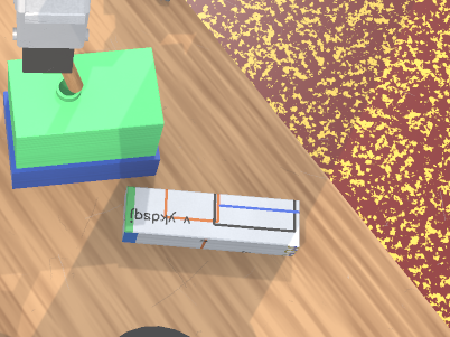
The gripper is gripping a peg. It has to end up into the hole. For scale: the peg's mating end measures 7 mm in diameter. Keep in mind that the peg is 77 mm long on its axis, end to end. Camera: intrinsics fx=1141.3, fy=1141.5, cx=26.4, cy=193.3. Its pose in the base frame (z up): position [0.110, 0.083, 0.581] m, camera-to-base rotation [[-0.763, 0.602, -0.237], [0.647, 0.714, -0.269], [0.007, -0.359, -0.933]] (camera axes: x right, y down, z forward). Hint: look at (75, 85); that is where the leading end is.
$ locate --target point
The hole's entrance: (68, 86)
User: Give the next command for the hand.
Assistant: Swing the peg's rear end 13° to the right and 3° away from the viewer, pivoting on its leading end. Shift the peg 3.1 mm to the left. Then guide it straight in.
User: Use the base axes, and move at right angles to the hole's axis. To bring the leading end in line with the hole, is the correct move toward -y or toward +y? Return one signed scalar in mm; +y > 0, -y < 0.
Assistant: -1.9
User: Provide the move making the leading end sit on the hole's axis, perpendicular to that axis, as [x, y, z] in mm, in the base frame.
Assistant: [2.4, -1.9, 0.0]
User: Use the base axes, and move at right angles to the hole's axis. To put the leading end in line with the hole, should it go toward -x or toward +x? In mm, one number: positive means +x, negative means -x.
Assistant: 2.4
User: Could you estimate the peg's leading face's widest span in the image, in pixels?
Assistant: 15
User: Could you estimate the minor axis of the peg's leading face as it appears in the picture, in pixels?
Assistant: 14
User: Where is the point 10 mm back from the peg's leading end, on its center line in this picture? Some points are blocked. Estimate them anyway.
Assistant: (71, 76)
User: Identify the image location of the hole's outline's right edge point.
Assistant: (78, 87)
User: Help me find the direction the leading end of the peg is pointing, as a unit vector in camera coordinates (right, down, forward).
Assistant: [0.22, 0.32, 0.92]
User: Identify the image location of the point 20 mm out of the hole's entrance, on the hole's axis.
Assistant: (70, 66)
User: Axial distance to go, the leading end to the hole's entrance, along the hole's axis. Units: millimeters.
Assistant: 1.0 mm
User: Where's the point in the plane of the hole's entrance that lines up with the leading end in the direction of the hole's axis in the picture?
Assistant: (75, 86)
